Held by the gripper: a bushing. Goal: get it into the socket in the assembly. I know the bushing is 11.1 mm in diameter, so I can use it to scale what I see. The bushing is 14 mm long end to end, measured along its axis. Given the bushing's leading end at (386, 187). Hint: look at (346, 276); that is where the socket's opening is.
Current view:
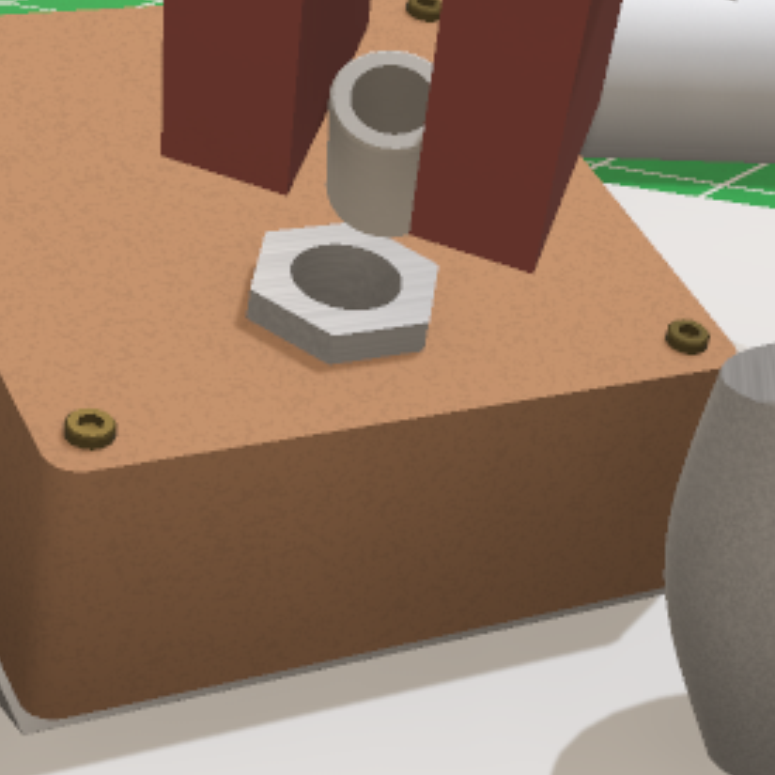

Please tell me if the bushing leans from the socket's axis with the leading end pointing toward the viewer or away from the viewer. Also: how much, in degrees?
24.4° away
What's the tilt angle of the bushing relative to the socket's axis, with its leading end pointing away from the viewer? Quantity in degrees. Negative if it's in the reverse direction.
24.4
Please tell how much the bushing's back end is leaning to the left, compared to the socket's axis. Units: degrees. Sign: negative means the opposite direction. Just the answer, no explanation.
3.3
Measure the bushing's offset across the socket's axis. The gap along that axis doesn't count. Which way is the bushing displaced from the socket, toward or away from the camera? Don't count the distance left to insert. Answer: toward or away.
toward
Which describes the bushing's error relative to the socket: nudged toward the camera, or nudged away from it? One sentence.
It's nudged toward the camera.
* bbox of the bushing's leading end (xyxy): [326, 137, 446, 237]
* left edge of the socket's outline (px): (290, 266)
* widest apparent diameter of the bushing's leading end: 120 px
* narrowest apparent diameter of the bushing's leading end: 99 px
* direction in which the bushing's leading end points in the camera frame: [-0.20, 0.47, 0.86]
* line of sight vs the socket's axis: 54.7°
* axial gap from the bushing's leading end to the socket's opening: 33.6 mm
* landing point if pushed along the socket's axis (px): (337, 460)
